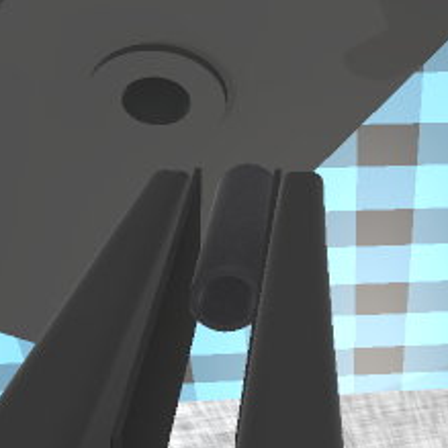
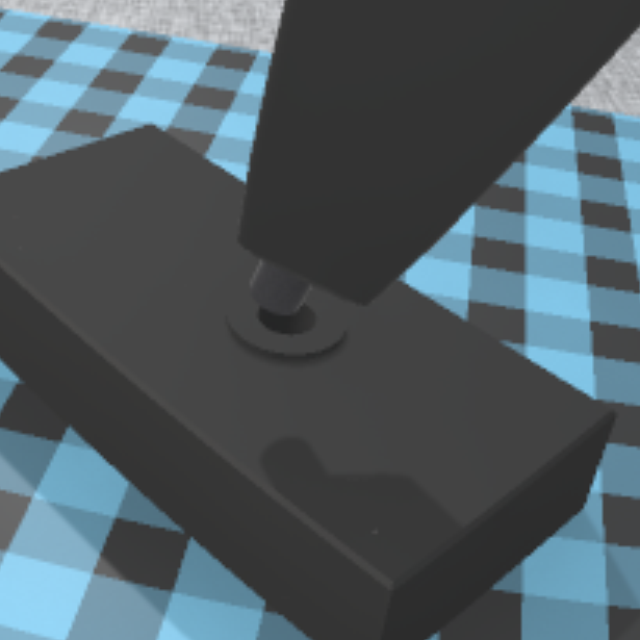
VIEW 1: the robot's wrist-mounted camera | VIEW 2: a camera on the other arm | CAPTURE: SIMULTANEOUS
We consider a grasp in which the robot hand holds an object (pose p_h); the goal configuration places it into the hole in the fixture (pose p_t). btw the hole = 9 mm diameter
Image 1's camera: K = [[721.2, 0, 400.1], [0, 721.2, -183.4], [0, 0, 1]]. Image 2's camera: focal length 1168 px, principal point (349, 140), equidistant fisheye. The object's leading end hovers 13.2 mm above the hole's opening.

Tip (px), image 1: (248, 192)
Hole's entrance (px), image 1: (156, 101)
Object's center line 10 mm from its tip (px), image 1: (235, 257)
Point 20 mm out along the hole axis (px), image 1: (111, 250)
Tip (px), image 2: (274, 295)
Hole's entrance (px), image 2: (287, 316)
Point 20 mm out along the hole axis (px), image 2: (301, 202)
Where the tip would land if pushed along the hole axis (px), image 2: (266, 371)
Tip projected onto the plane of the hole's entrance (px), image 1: (260, 102)

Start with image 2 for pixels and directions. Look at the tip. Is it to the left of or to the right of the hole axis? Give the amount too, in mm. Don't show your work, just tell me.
2.1 mm left

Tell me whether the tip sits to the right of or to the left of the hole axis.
Left

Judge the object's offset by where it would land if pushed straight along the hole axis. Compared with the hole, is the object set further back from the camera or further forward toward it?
Further forward

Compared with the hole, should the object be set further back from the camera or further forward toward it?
Further back

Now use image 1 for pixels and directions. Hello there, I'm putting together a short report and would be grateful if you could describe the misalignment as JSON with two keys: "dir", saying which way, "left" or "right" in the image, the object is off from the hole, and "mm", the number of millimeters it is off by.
{"dir": "right", "mm": 13.4}

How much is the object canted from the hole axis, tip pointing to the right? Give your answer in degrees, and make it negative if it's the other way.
3

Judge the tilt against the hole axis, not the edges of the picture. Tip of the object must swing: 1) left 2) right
1
